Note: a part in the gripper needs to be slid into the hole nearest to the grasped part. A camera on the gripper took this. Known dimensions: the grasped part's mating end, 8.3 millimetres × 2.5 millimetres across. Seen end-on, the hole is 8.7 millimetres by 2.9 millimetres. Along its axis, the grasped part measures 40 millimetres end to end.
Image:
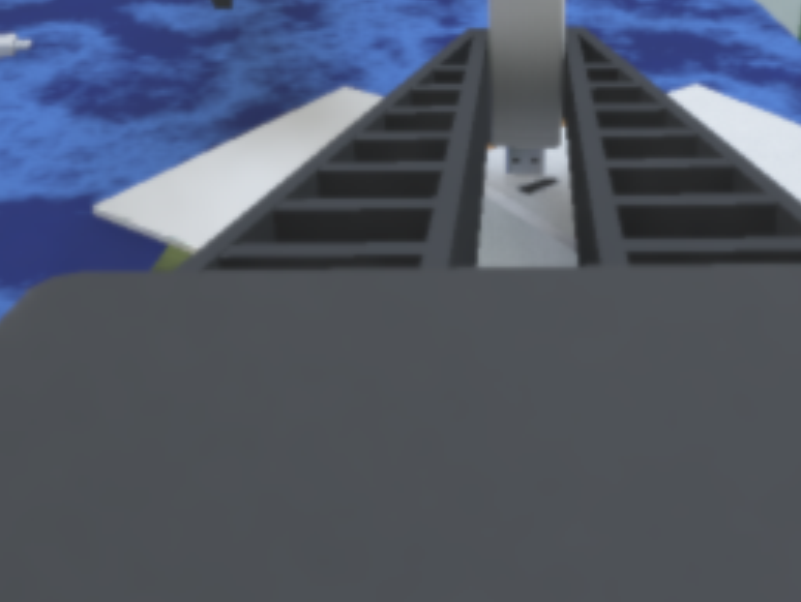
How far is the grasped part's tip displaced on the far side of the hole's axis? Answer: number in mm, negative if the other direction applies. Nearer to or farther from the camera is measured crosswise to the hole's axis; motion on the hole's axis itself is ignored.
1
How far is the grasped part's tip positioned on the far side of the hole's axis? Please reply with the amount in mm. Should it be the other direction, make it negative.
1
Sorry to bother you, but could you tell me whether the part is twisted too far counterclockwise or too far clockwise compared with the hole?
Clockwise
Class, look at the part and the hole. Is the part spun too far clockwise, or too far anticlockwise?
clockwise
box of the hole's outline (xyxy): [520, 177, 557, 192]
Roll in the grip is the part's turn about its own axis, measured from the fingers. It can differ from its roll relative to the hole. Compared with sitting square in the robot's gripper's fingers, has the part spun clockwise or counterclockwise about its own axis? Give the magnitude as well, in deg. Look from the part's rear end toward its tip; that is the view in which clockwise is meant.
Hard to tell from this view: probably between 17° clockwise and 17° counterclockwise. I'd look again from closer, or from another side.
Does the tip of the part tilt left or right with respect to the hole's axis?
right
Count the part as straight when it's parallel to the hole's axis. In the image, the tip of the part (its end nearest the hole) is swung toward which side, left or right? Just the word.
right
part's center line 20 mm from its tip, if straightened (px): (529, 78)
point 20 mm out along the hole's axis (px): (543, 91)
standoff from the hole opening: 2 mm
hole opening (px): (539, 185)
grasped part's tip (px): (525, 172)
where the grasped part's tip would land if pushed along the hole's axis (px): (525, 181)
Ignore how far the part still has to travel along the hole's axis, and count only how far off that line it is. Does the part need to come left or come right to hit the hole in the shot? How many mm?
Right, 3 mm
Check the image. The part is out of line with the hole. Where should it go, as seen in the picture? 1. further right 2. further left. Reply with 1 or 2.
1
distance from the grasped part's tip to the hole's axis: 3 mm
